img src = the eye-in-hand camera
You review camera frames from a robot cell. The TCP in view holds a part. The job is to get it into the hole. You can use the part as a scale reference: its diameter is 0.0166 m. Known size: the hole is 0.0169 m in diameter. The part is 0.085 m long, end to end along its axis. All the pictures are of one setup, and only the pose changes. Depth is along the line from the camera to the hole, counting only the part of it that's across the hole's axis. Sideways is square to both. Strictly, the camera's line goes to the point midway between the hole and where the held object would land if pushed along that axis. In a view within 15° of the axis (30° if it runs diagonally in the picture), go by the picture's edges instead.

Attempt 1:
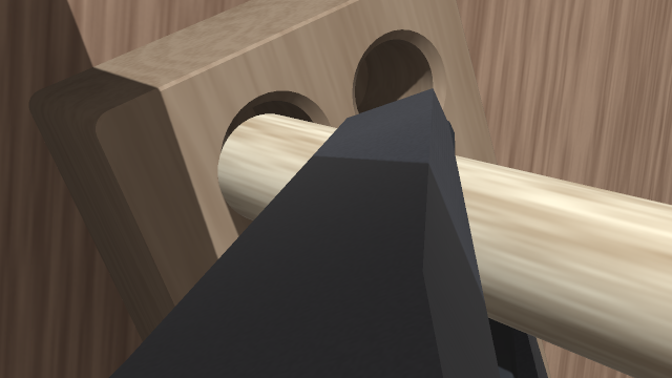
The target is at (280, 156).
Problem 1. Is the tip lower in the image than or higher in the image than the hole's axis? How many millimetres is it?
Lower, 2.3 mm
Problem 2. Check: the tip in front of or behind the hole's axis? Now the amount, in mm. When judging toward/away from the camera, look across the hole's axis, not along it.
In front, 1.7 mm

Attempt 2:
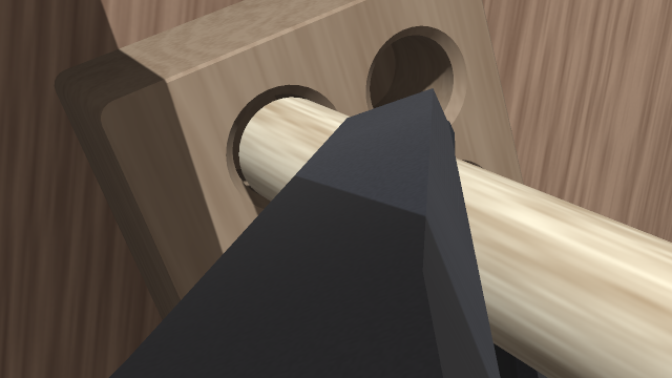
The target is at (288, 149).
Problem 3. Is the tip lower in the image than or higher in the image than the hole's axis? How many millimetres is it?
0.0 mm
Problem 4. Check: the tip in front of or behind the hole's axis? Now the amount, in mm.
0.0 mm

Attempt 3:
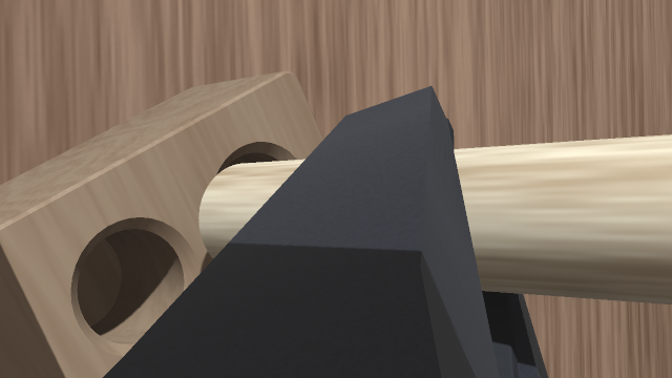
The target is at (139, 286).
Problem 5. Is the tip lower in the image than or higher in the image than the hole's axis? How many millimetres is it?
Higher, 10.9 mm
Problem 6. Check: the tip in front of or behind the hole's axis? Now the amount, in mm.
Behind, 12.0 mm

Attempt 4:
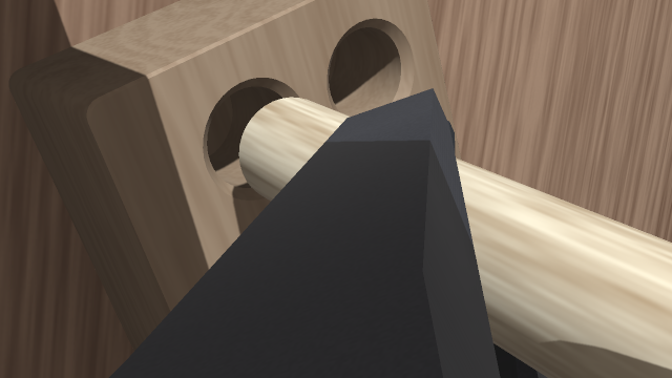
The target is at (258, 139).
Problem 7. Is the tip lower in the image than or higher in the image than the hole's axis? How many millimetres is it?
Higher, 0.1 mm
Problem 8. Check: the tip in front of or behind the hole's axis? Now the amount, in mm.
Behind, 0.1 mm

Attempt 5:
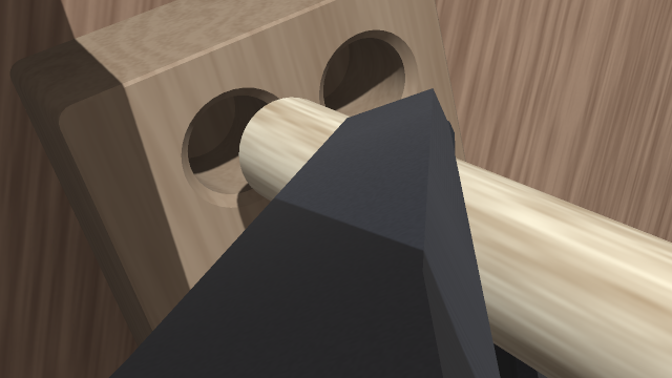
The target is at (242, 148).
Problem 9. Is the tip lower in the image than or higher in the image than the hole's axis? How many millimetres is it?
Higher, 4.0 mm
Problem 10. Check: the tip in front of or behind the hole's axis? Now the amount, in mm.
Behind, 1.6 mm

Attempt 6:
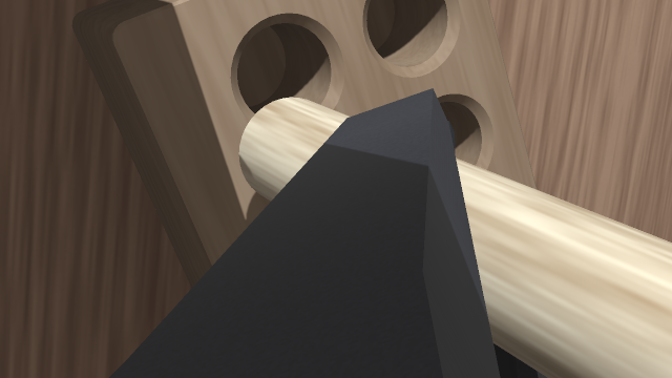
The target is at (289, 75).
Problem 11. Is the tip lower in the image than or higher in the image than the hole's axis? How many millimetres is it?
Lower, 11.3 mm
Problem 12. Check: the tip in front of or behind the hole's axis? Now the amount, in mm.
In front, 0.8 mm

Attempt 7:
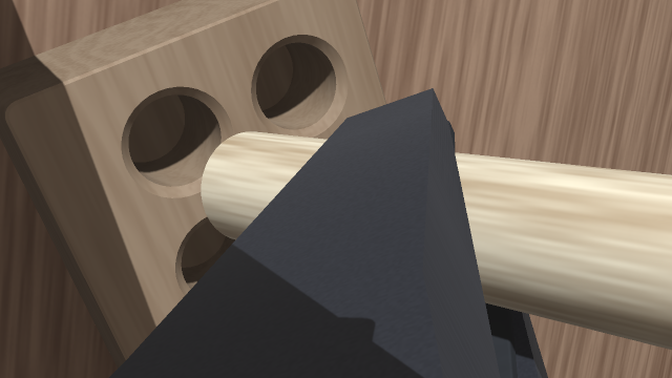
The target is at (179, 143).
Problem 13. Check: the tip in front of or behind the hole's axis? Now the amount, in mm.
0.0 mm

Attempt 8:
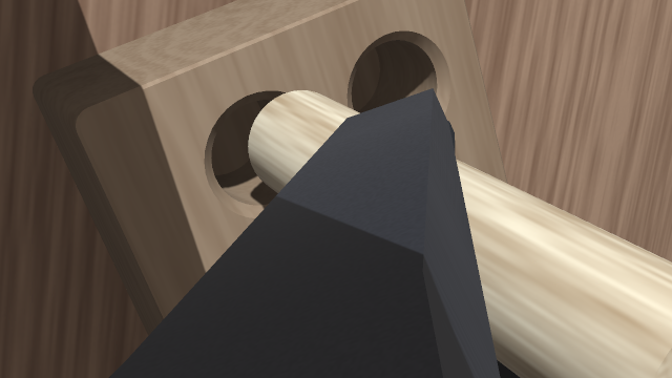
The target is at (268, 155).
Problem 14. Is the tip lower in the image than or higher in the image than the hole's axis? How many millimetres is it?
Higher, 4.0 mm
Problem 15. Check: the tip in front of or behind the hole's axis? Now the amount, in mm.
Behind, 3.4 mm
